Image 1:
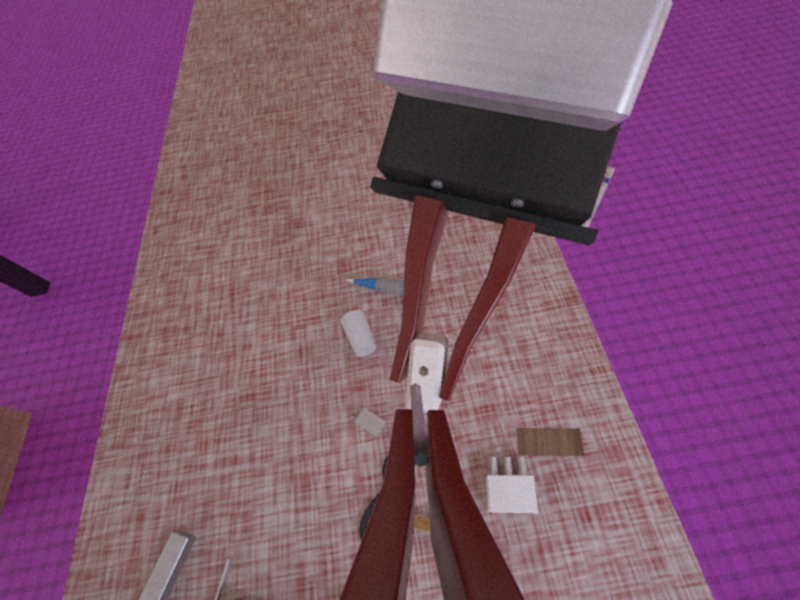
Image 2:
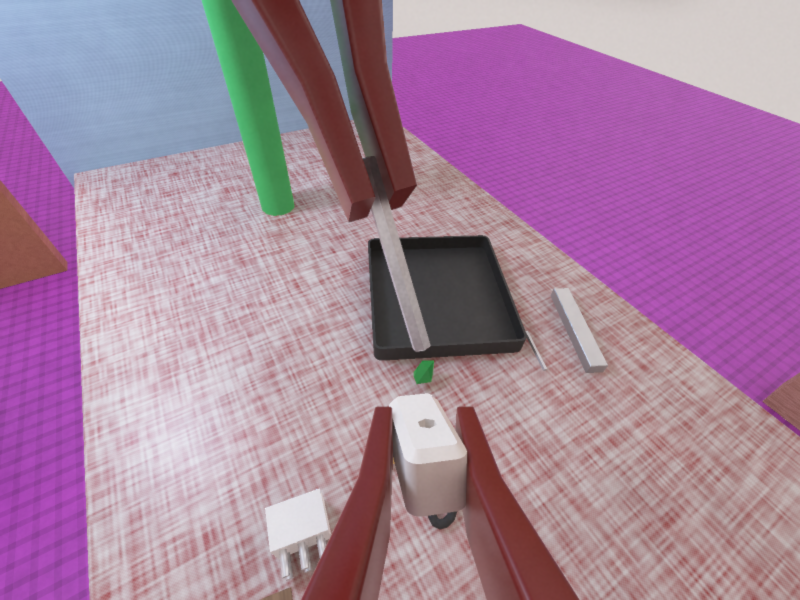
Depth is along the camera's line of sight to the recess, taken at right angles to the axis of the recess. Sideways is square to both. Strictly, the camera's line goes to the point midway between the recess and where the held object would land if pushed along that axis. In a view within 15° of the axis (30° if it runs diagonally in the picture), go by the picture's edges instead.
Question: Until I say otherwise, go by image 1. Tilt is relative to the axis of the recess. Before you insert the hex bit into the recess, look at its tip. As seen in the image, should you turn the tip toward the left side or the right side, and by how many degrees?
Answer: The right side, 14 degrees

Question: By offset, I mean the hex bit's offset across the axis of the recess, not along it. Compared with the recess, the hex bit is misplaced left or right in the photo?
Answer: Right

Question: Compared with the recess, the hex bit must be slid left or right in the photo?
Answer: Left

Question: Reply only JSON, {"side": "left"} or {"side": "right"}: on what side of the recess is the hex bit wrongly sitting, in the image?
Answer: {"side": "right"}
